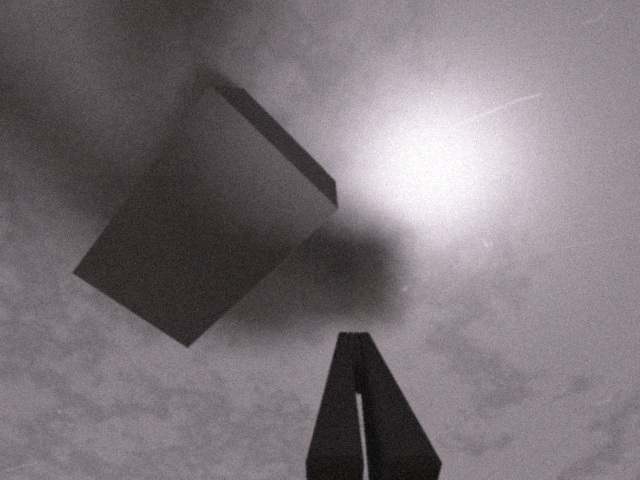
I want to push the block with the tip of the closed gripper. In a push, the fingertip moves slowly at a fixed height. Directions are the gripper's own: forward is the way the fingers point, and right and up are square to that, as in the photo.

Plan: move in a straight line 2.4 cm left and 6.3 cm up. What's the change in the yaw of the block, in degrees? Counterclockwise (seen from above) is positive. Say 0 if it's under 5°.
34

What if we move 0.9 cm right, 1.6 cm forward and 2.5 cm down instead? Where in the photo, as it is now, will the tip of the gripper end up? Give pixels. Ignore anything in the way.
[369, 361]

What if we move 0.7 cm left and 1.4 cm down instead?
[333, 374]

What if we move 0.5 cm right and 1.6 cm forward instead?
[363, 317]

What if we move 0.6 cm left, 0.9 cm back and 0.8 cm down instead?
[337, 381]

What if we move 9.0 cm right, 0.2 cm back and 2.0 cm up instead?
[636, 303]
